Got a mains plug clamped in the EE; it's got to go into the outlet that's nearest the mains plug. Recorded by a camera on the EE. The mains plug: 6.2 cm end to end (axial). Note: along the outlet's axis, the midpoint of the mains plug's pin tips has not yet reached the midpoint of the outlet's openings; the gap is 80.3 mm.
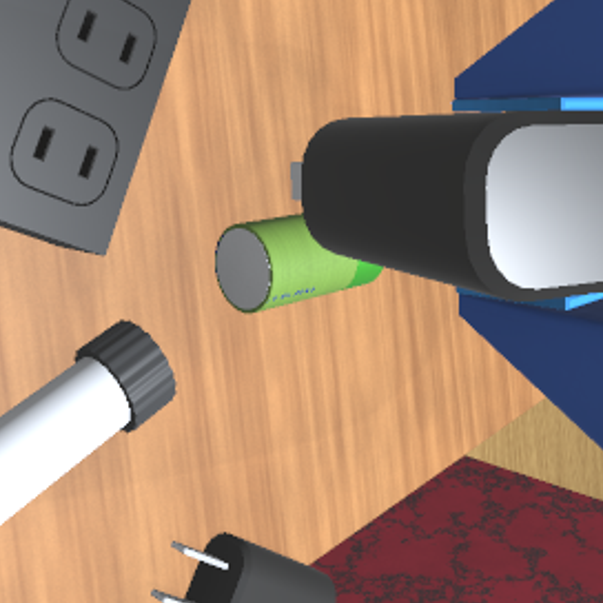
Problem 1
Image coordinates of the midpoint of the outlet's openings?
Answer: (66, 152)
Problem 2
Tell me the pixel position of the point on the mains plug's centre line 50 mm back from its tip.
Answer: (508, 196)
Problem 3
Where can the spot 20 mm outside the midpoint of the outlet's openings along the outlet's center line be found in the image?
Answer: (113, 155)
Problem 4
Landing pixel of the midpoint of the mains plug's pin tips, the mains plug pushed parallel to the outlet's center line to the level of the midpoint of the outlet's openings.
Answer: (84, 162)
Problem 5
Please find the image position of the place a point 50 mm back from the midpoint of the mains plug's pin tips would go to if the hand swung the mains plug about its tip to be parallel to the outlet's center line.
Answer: (599, 197)
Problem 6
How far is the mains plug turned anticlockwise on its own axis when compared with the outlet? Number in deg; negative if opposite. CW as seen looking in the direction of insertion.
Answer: 23
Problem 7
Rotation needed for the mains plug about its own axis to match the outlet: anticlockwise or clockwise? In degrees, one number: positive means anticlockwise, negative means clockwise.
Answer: -23
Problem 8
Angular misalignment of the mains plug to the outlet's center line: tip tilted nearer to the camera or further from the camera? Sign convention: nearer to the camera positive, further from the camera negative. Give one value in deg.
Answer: -20
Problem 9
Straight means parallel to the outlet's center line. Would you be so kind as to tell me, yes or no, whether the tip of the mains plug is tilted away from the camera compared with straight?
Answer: Yes
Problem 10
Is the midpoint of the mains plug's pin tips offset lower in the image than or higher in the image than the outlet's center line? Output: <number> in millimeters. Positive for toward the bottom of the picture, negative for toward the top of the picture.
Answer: 2.0
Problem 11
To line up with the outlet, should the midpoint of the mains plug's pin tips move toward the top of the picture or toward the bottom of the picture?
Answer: up
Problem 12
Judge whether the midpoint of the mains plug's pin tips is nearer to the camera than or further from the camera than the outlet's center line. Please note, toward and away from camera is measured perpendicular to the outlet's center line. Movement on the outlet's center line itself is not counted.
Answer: further
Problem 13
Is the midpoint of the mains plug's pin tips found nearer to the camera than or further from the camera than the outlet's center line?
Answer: further
